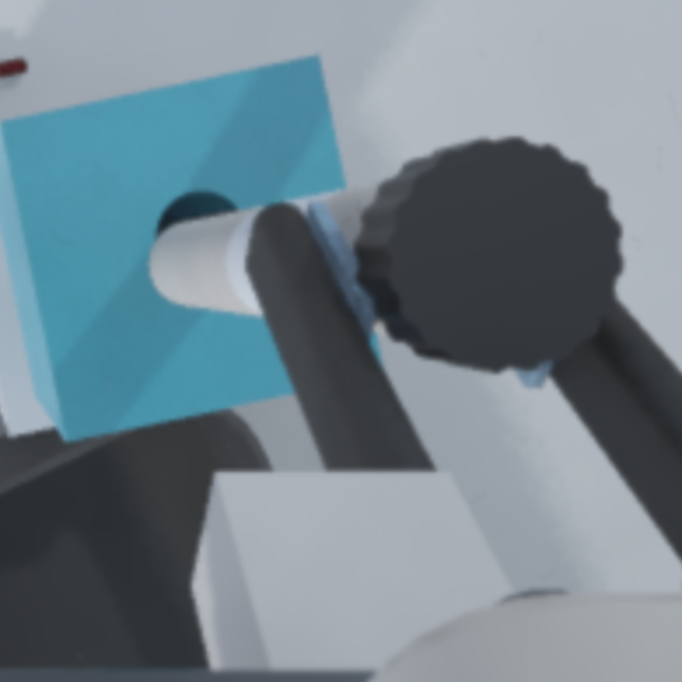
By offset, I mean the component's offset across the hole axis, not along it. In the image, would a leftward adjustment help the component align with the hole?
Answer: No
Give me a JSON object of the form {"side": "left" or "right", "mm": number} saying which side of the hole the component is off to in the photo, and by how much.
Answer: {"side": "left", "mm": 2.0}
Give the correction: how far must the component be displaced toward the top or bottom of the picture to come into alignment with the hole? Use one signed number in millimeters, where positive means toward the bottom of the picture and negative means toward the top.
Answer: -4.6 mm
